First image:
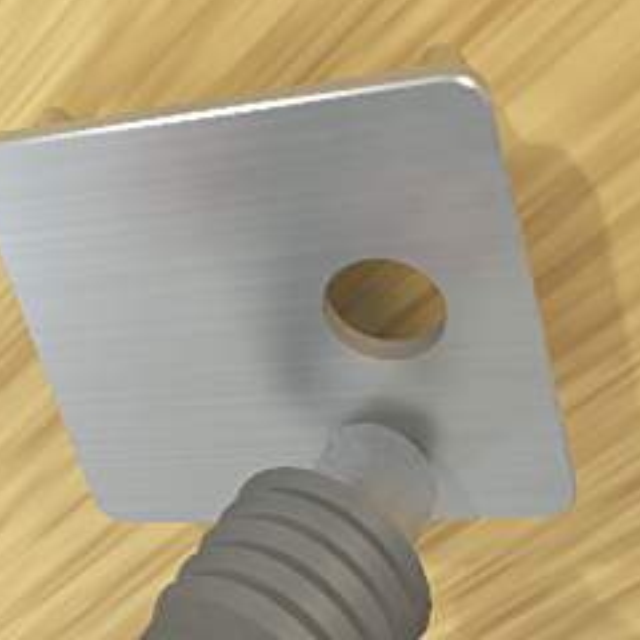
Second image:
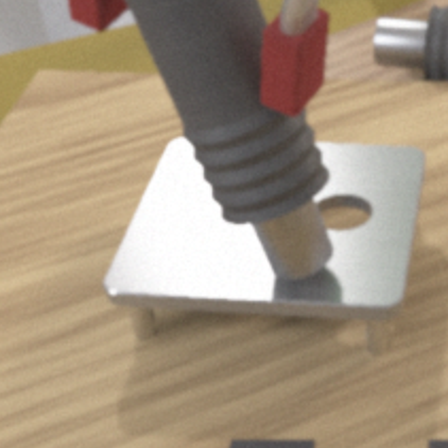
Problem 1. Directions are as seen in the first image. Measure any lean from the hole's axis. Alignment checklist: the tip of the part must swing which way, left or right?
left
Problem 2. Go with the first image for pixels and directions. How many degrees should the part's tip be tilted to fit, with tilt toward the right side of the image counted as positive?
-18.7°
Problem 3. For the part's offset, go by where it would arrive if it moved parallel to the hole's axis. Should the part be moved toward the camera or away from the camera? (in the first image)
toward the camera
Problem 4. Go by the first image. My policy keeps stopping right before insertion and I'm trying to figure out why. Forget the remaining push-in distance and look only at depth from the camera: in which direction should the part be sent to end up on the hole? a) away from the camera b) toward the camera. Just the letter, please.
b
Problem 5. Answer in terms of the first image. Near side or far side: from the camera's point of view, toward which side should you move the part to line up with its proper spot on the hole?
Near side
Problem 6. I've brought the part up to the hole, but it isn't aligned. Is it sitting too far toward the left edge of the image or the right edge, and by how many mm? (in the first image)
The right edge, 1.7 mm
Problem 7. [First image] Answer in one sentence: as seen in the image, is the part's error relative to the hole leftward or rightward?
Its error is rightward.
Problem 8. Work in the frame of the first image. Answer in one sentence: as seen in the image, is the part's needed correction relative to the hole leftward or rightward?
Its needed correction is leftward.
